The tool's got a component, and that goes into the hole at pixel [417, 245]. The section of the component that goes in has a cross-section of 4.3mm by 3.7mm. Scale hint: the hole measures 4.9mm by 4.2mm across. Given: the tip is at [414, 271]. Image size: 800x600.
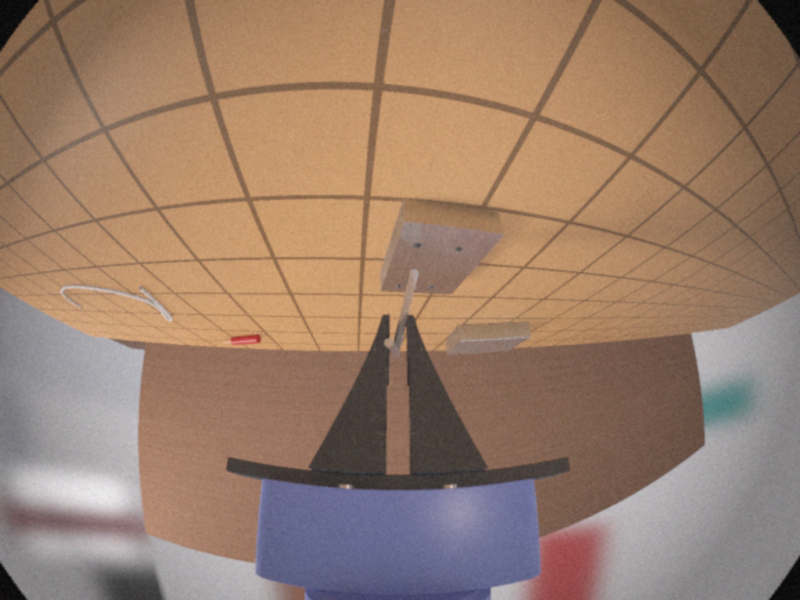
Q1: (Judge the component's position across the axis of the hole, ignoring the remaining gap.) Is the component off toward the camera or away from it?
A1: away

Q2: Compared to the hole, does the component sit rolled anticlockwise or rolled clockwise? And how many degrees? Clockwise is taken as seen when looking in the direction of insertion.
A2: Unclear from this view: probably between 5° clockwise and 45° anticlockwise. A closer look or another angle would help.

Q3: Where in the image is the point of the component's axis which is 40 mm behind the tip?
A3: [396, 345]

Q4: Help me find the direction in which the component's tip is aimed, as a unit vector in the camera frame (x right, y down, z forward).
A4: [0.23, -0.90, 0.37]

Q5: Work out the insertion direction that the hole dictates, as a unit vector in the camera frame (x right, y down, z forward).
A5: [-0.04, -0.93, 0.35]

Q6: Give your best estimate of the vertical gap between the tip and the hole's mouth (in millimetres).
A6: 8.8 mm

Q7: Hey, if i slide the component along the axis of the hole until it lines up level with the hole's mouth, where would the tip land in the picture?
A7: [413, 256]

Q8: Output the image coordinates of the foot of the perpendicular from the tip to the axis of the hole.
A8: [419, 260]
